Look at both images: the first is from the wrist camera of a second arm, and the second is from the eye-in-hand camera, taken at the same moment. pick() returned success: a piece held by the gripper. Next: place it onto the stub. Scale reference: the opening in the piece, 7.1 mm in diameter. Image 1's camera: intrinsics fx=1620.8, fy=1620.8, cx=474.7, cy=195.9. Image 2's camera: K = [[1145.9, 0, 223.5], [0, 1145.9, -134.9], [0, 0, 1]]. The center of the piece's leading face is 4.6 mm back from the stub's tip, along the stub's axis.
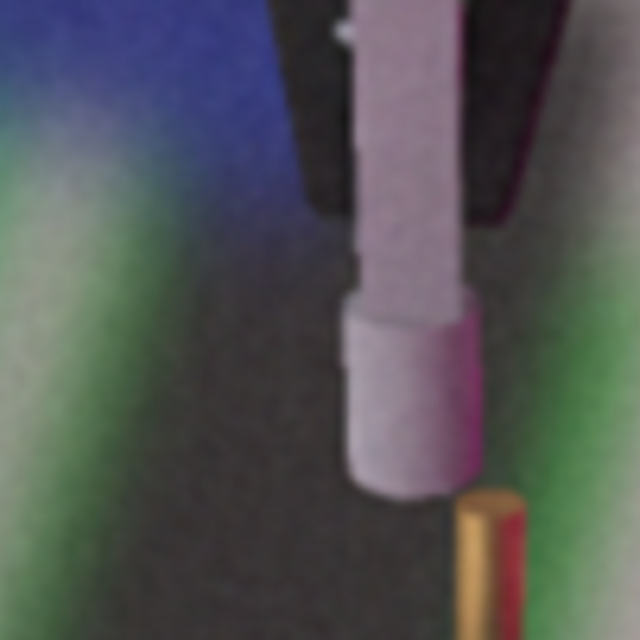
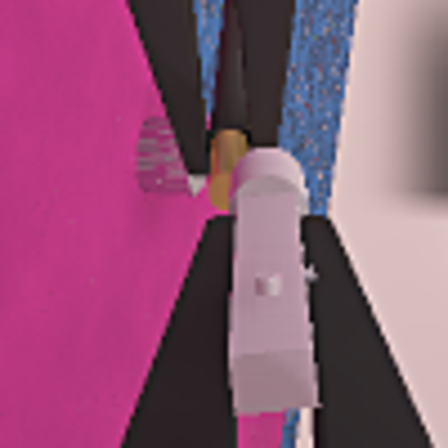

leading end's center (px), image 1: (415, 467)
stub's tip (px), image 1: (490, 503)
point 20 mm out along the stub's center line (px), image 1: (490, 300)
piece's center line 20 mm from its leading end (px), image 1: (411, 264)
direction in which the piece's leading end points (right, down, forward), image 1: [0.01, 0.95, 0.31]
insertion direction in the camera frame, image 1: [0.00, 0.98, 0.22]
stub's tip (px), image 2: (227, 191)
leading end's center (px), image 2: (267, 183)
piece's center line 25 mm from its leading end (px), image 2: (269, 235)
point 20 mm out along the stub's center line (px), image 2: (224, 244)
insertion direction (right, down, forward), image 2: [0.02, -0.11, 0.99]
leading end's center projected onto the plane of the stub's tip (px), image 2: (267, 172)
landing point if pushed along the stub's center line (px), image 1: (415, 514)
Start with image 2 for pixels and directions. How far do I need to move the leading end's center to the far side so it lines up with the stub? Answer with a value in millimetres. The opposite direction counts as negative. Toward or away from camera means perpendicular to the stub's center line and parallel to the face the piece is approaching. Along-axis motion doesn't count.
3.4
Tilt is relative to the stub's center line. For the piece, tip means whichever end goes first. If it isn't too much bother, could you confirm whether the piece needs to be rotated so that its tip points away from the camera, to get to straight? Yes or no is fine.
No
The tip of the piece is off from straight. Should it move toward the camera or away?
toward
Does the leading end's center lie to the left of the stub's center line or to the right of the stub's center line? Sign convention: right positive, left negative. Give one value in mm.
6.6
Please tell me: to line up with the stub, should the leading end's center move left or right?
left
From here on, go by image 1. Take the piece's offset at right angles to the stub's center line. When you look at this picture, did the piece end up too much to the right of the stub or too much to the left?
left
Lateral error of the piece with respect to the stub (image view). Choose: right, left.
Left
